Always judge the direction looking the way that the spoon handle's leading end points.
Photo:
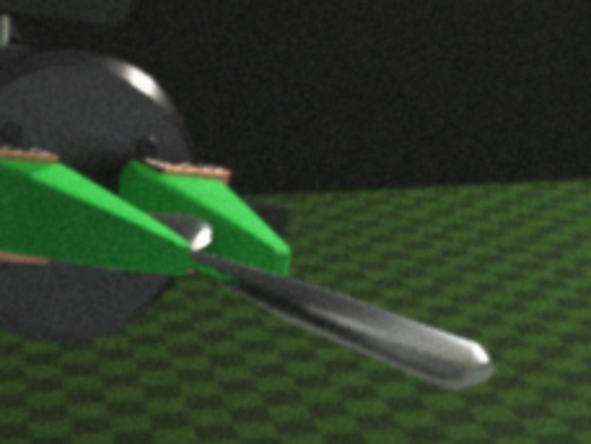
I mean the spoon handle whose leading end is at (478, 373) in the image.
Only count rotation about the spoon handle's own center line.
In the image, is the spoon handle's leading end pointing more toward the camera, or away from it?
Toward
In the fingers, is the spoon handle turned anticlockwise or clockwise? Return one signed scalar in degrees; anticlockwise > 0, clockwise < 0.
-23
